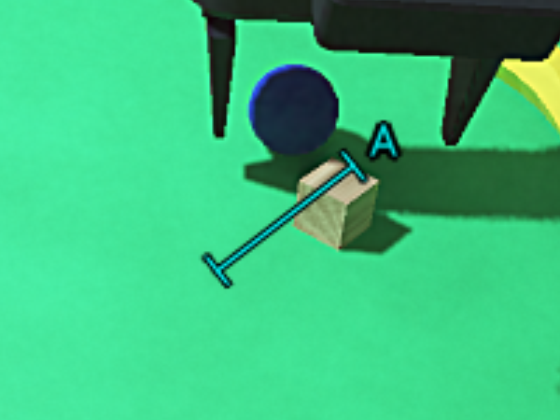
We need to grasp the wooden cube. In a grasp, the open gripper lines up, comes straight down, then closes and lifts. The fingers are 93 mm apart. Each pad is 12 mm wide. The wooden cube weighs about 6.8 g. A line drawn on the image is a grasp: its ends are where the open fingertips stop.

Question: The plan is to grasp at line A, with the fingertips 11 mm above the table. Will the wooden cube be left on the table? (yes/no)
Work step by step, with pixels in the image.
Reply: Open fingertips: (217, 270) and (353, 165)
Way in: clear.
The fingers overlap it by 11 mm from their tips.
Width at the pads: 23 mm
Once gripped, the pads press on it about 5° from head-on.
Weight: about 6.8 g
Center of mass: (335, 203), 9 mm horizontally from the middle of where it's gripped
The pads can hold that.
Answer: no
